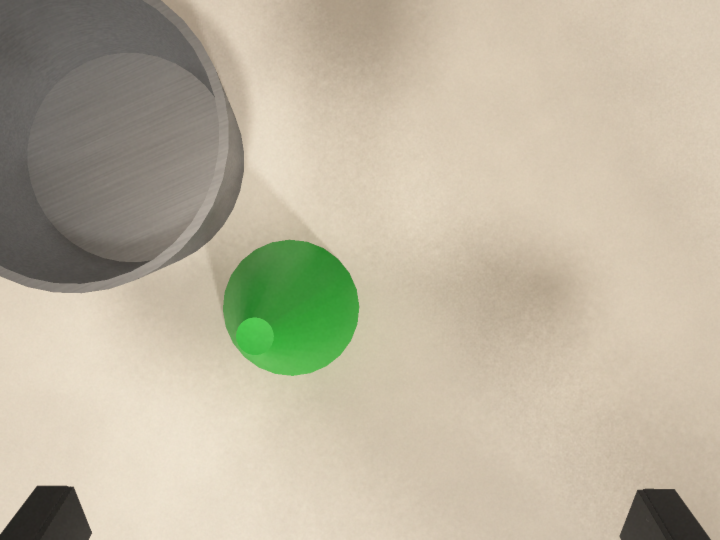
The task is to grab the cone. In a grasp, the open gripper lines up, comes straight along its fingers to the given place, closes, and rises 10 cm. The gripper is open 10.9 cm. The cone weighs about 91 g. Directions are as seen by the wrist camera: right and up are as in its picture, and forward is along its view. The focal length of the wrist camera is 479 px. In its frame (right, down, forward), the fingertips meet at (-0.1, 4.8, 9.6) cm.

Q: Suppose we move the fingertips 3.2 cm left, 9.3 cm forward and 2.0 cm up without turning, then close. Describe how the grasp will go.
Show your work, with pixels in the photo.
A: Open fingertips: (137, 342) and (413, 343)
Their height above the table: 3.9 cm
Way in: clear.
The fingers overlap it by 2.0 cm from their tips.
Width at the pads: 3.4 cm
Once gripped, the pads press on it about 20° from head-on.
Weight: about 91 g
Center of mass: (282, 314)
The pads can hold that.
Answer: It's held firmly, and lifts cleanly.

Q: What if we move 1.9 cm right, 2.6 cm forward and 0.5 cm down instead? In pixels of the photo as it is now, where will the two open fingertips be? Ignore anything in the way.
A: (218, 477) and (646, 480)

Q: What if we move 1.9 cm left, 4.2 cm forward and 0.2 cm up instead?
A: (102, 429) and (480, 431)

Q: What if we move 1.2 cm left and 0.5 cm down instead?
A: (24, 536) and (567, 539)

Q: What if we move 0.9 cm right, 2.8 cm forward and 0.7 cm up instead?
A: (179, 428) and (599, 430)
